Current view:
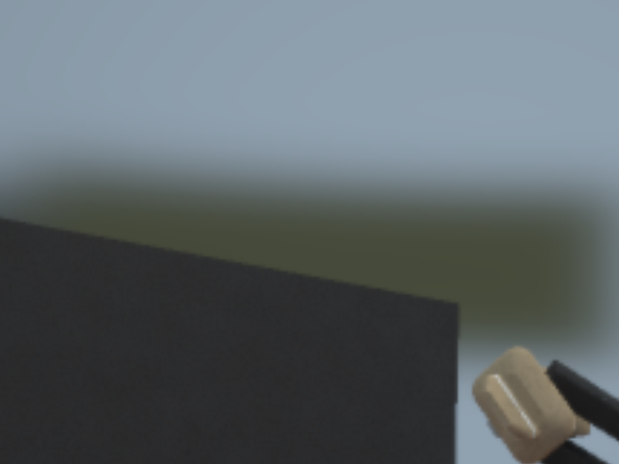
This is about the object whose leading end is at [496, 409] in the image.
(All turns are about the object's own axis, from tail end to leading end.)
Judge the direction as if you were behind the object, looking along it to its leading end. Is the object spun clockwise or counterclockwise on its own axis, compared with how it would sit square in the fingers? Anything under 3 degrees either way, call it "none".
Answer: counterclockwise
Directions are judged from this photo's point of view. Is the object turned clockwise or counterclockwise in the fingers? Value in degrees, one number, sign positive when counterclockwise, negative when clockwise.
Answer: -14
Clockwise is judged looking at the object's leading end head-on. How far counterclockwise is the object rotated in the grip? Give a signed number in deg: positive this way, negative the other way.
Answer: -14
